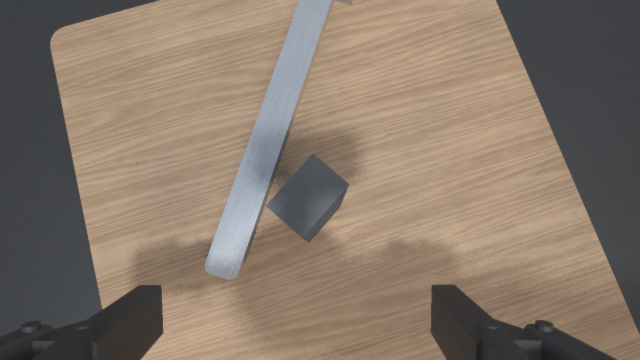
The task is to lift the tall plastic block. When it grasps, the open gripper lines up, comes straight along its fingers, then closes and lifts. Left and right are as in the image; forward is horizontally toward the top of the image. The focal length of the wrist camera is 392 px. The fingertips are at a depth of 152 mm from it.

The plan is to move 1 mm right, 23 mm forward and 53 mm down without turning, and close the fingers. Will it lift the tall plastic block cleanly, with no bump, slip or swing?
No

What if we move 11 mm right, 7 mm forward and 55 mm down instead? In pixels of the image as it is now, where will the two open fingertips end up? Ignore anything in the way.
(224, 280) and (422, 279)

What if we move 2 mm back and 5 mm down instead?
(167, 312) and (427, 312)

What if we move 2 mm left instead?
(157, 309) and (426, 309)

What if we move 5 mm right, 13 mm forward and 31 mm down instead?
(201, 272) and (422, 271)

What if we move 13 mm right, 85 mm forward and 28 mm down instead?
(223, 122) and (433, 121)

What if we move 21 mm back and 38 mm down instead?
(191, 345) and (411, 345)
